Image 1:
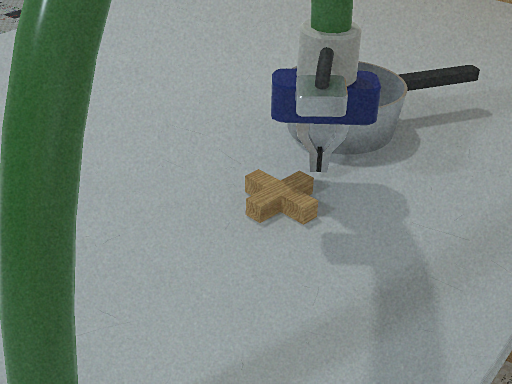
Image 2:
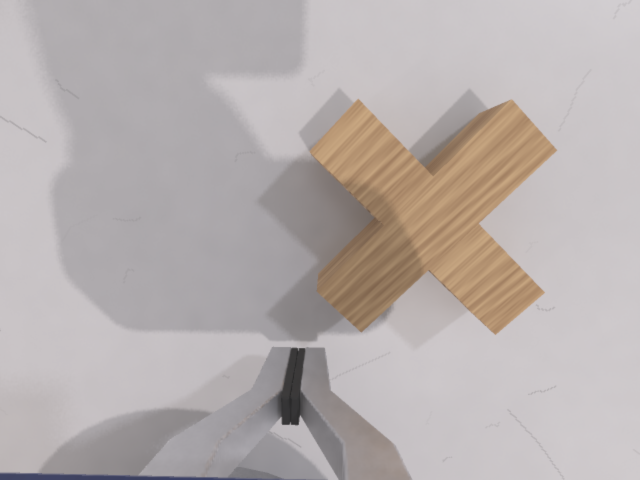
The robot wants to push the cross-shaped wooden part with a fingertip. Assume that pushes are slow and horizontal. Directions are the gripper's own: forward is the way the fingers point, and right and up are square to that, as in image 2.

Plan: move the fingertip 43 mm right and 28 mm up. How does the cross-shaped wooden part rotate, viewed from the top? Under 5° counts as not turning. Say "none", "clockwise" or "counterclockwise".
counterclockwise

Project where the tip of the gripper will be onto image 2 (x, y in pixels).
(421, 286)

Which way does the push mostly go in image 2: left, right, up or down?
right

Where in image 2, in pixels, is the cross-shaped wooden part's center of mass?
(421, 220)

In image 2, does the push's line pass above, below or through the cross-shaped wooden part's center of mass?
Below it

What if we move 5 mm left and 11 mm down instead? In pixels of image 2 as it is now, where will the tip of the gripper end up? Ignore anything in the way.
(286, 384)
